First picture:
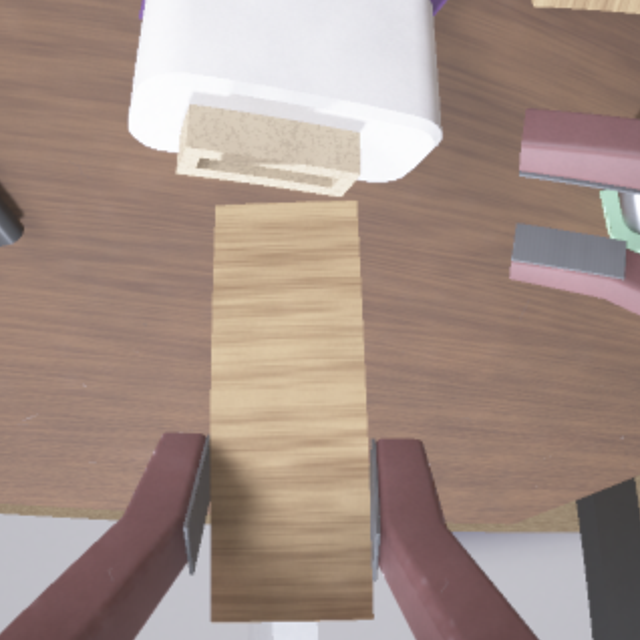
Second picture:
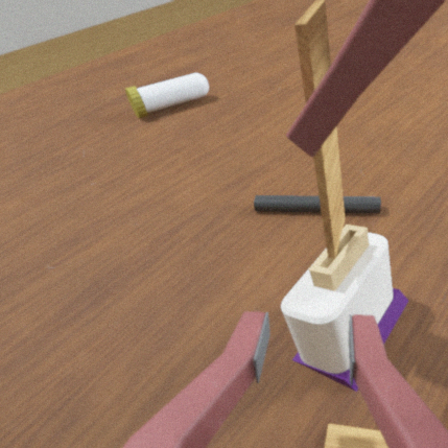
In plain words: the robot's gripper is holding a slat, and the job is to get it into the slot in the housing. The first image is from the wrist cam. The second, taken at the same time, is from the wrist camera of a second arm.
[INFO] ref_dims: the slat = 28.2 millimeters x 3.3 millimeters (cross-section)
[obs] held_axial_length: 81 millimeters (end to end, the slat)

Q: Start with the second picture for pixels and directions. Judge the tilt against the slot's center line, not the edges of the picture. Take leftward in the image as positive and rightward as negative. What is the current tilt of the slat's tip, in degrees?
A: 4°
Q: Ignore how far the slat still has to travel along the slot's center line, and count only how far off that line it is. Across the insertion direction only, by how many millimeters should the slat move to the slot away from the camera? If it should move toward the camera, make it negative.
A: +4.2 mm
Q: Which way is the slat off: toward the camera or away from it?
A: Toward the camera, 4.2 mm.
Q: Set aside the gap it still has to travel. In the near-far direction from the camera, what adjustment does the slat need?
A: Move it farther from the camera.
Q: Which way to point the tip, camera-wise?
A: Toward the camera.
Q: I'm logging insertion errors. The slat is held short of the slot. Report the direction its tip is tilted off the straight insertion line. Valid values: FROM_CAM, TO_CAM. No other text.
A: FROM_CAM
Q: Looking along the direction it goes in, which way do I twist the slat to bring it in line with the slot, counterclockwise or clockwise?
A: Twist it 20° clockwise.
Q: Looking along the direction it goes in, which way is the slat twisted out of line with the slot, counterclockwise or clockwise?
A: It's twisted 20° counterclockwise out of line.
